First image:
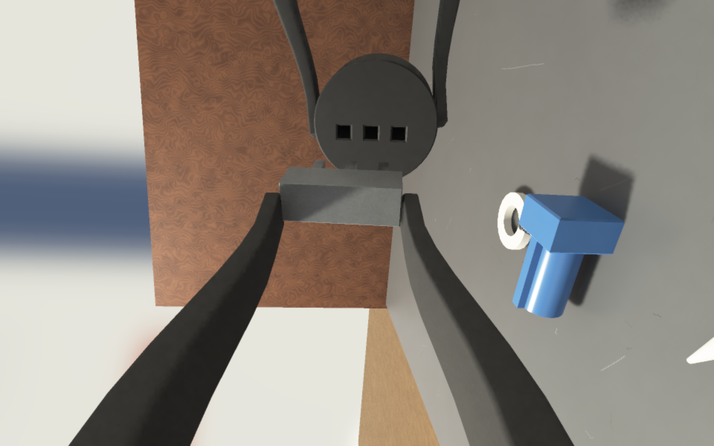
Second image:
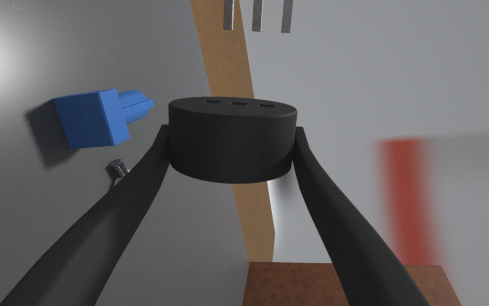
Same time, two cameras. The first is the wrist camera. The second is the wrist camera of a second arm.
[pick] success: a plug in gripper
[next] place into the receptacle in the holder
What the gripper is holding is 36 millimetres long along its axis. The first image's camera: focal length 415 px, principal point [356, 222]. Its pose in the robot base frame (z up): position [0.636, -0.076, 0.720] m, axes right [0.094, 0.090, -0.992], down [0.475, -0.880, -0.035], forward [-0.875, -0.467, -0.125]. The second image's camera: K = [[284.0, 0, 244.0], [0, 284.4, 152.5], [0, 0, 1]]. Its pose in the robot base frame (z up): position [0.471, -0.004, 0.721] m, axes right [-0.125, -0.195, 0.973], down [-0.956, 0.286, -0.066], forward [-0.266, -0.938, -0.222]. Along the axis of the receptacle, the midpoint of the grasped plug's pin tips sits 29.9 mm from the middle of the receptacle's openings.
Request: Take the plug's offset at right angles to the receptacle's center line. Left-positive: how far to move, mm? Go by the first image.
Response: -4.2 mm
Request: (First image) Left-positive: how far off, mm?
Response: 4.2 mm
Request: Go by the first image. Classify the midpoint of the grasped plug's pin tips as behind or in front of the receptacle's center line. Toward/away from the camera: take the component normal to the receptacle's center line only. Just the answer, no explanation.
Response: behind
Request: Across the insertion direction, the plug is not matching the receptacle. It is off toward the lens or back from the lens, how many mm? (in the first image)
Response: Back from the lens, 5.6 mm.
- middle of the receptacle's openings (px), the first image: [371, 133]
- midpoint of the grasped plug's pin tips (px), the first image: [351, 165]
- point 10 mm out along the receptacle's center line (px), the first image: [369, 139]
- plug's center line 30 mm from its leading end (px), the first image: [342, 197]
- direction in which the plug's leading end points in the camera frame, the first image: [0.09, -0.46, 0.88]
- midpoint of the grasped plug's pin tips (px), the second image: [256, 31]
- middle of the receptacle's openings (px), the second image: [238, 103]
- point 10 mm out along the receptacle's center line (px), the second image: [239, 80]
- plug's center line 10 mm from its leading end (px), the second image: [258, 4]
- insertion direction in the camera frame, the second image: [-0.06, 0.95, 0.30]
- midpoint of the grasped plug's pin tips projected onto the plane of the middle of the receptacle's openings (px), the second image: [251, 103]
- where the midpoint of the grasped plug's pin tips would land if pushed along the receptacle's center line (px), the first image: [358, 142]
